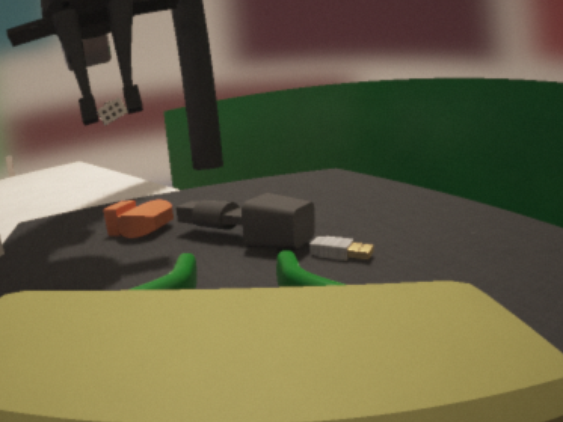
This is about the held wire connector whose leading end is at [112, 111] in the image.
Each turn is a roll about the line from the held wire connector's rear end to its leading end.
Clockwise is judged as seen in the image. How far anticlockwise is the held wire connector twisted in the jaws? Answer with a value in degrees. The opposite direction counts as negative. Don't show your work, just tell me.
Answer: 17
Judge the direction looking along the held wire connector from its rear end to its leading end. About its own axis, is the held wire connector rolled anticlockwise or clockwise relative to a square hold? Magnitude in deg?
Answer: 17 degrees clockwise
